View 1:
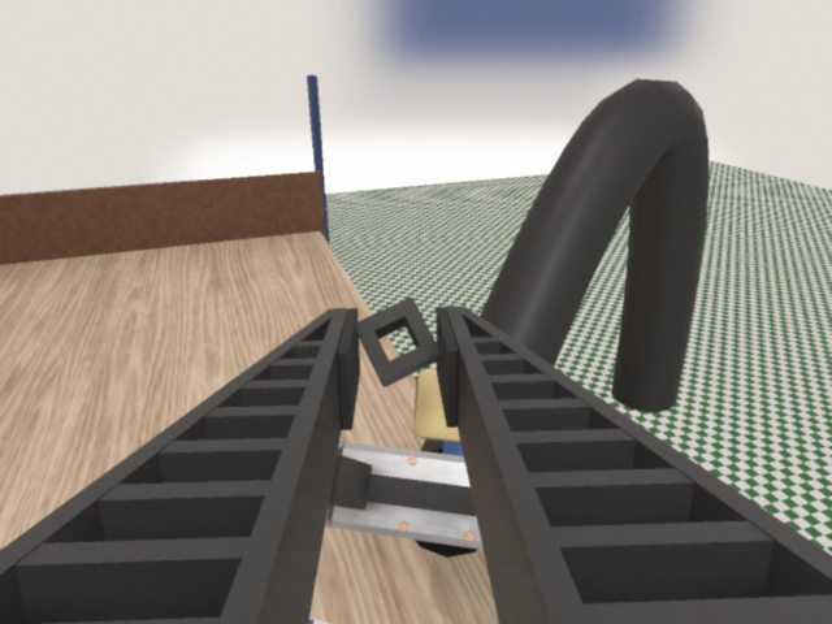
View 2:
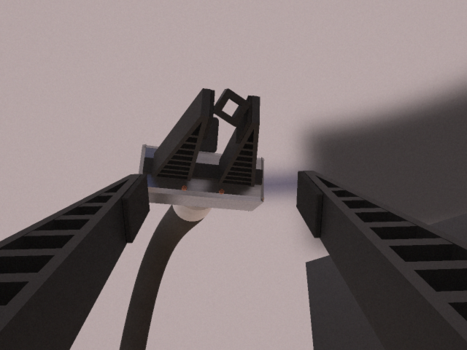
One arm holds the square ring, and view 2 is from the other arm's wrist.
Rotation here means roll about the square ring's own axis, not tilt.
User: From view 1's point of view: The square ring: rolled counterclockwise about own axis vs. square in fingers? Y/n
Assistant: Yes
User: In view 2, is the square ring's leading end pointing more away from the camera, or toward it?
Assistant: Toward
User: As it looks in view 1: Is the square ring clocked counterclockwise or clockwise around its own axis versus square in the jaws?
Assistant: Counterclockwise
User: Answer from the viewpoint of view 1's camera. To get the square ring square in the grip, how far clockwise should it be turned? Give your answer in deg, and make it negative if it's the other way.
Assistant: 25.0
